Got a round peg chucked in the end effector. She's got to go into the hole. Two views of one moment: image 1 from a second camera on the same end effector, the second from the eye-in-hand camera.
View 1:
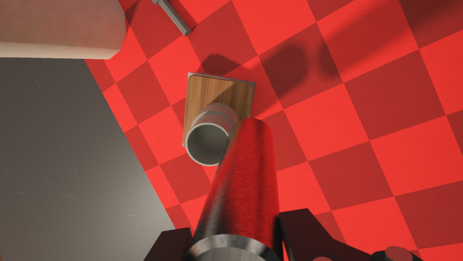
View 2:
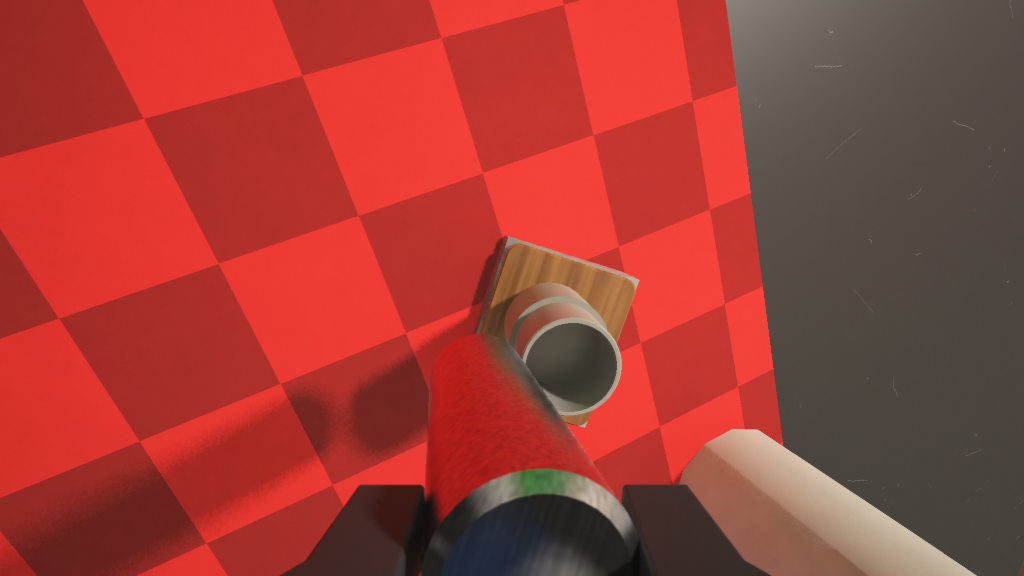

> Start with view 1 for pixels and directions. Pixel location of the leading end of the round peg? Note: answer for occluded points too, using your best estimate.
(250,137)

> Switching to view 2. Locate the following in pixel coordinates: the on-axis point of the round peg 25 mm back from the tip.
(486,407)

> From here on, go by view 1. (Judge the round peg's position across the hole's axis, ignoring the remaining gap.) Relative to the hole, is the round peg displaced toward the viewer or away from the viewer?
Toward the viewer

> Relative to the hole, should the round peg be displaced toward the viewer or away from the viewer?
Away from the viewer

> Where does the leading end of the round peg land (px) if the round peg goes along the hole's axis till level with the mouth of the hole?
(250,136)

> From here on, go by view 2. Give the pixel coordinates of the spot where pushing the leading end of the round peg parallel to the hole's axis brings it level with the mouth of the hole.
(477,375)

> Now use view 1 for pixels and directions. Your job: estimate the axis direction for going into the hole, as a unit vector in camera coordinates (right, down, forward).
[0.06, -0.30, 0.95]

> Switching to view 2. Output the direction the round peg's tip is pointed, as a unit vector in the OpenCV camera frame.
[-0.15, -0.09, 0.98]

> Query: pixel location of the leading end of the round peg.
(477,378)

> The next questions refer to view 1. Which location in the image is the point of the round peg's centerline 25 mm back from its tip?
(248,158)

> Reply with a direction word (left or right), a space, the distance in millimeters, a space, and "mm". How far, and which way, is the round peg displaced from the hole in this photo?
right 24.9 mm

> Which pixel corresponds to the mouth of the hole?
(208,145)

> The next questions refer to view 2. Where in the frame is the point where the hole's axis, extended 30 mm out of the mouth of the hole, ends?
(594,409)

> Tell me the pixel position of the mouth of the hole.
(571,368)

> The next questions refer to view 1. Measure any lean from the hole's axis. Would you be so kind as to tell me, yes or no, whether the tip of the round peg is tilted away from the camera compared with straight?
No

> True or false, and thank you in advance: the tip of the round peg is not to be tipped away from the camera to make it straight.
False

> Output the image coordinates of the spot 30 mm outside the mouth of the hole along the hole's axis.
(199,166)
